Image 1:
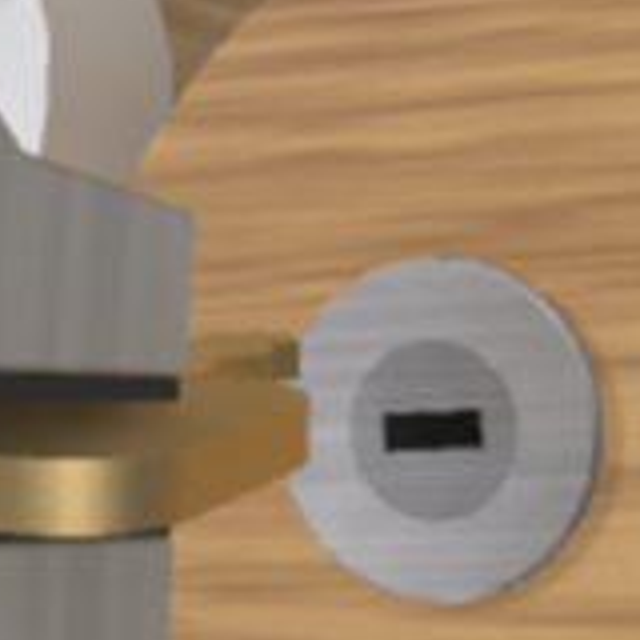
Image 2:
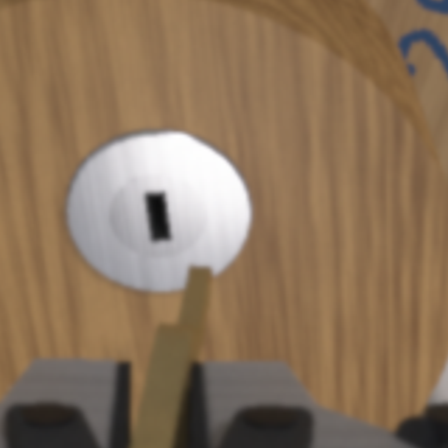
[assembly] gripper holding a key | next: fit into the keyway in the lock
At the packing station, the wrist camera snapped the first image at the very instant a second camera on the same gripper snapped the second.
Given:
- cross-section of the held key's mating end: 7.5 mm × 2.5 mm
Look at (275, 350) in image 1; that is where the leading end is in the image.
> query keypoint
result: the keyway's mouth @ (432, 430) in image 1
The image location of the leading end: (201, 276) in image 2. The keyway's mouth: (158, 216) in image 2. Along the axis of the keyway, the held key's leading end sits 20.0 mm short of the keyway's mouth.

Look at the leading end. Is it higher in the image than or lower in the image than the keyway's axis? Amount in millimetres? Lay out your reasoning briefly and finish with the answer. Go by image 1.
Leading end at (275, 350), keyway at (432, 430)
Gap along the axis ≈ 20.0 mm
Pushed straight in, it lands at (388, 344)
Its miss has a component of 89.9 px toward the top of the picture
Scale that way ≈ 13.5 px/mm
Offset = 89.9 / 13.5 = 6.7 mm
So: higher, 6.7 mm

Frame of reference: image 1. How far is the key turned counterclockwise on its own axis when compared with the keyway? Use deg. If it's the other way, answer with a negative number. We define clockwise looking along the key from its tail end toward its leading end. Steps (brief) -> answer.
Across its leading end, its midline runs from (275, 369) to (276, 331)
Matched to the keyway, that would run from (277, 369) to (273, 331)
So it's rolled about 7° clockwise
So: -7

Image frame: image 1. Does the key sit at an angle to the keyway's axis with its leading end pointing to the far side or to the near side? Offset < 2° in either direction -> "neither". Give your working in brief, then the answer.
Leading end at (275, 350)
30 mm back along its center line: (65, 420)
If it were straight, that would be at (46, 363)
The difference has a component of 11.5 px to the near side
At about 15.55 px/mm, that's 11.5 / 15.55 = 0.7 mm
Its tail end leans asin(0.7 / 30) = 1° that way, so its leading end points to the far side
So: neither

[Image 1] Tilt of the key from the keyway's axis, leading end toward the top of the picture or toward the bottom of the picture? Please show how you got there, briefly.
Leading end at (275, 350)
30 mm back along its center line: (65, 420)
If it were straight, that would be at (46, 363)
The difference has a component of 59.2 px toward the bottom of the picture
At about 18.38 px/mm, that's 59.2 / 18.38 = 3.2 mm
Its tail end leans asin(3.2 / 30) = 6° that way, so its leading end points toward the top of the picture
So: up

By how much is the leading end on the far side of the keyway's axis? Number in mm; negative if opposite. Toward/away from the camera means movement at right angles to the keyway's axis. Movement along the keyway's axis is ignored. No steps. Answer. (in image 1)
2.8

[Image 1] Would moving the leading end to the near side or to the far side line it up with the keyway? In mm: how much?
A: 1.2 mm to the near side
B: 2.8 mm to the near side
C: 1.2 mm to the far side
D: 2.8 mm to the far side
B

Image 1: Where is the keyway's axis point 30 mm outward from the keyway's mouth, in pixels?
(259, 457)

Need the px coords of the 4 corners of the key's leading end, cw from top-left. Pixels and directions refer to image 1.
(260, 330), (291, 332), (290, 371), (259, 368)

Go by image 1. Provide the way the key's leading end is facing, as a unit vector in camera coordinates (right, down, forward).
[0.15, -0.15, 0.98]

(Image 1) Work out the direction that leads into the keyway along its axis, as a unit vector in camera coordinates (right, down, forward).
[0.19, -0.05, 0.98]

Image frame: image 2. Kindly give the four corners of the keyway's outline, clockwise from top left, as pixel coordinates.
(143, 192), (165, 190), (172, 240), (150, 241)

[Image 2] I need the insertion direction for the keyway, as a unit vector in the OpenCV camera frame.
[0.00, -0.49, 0.87]

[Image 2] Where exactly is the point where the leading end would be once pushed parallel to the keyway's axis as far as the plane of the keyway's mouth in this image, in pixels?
(203, 193)

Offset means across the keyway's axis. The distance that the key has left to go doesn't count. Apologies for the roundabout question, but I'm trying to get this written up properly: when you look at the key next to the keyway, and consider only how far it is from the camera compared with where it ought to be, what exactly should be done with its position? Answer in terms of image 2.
Move it farther from the camera

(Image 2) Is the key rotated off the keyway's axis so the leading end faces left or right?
right
